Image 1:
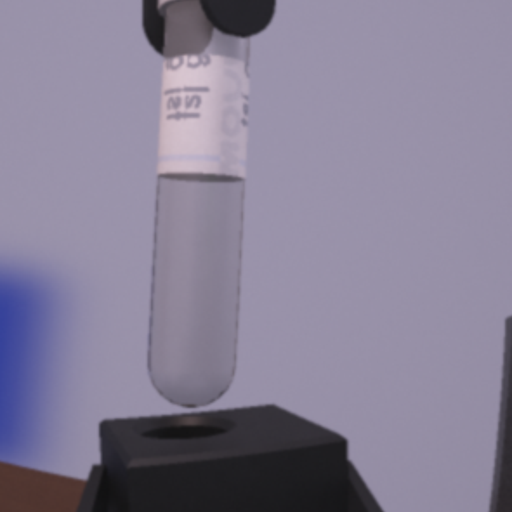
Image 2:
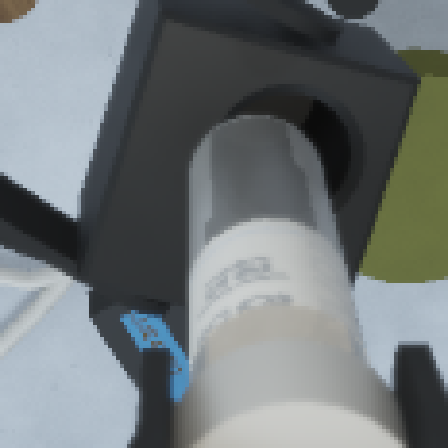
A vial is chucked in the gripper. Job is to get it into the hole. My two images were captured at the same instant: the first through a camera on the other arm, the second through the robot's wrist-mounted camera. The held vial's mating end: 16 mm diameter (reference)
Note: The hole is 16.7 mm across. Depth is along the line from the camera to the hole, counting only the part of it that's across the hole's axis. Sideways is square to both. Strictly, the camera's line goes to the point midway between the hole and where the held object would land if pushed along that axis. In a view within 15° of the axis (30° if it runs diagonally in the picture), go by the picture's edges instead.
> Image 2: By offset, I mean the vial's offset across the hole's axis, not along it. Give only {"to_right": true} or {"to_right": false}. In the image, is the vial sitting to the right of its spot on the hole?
{"to_right": false}
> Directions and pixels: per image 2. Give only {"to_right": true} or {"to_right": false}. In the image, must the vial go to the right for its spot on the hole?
{"to_right": true}
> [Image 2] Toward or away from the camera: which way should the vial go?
Away from the camera
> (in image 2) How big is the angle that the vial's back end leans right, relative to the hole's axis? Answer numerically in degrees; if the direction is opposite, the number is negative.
-5
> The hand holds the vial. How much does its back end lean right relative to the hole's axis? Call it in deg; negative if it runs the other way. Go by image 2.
-5
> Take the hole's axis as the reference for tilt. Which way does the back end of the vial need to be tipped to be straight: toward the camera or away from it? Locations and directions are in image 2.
The back end needs to be tipped toward the camera.
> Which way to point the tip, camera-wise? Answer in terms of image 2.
Away from the camera.
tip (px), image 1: (189, 405)
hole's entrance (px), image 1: (183, 427)
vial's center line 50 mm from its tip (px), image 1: (203, 132)
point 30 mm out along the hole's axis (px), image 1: (176, 270)
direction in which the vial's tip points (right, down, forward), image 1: [-0.05, 0.99, -0.16]
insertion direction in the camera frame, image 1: [0.04, 0.98, -0.18]
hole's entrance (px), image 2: (288, 157)
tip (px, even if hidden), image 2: (253, 158)
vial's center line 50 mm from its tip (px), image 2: (273, 326)
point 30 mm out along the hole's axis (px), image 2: (321, 226)
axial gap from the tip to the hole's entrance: 5 mm
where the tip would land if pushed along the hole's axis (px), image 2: (249, 148)
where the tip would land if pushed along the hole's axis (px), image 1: (190, 432)
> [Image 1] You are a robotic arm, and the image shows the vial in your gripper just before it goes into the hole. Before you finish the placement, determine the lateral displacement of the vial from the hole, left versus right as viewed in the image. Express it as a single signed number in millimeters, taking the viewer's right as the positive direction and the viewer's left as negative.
+1 mm
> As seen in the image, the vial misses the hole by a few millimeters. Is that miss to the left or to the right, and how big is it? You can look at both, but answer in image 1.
To the right, 1 mm
